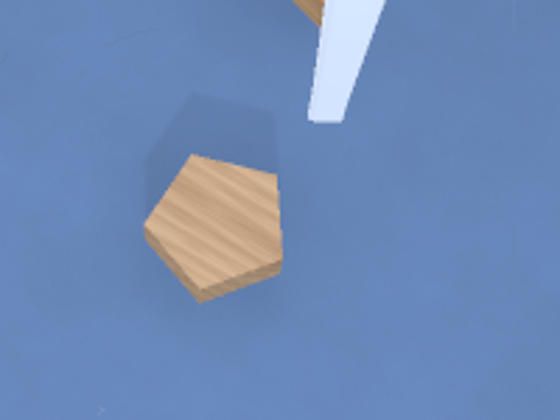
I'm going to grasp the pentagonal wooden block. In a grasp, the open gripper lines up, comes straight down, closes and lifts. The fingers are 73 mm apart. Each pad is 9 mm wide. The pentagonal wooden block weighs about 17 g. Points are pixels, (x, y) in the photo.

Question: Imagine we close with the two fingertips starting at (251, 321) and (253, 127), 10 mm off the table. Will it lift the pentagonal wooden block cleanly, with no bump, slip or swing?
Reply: Yes
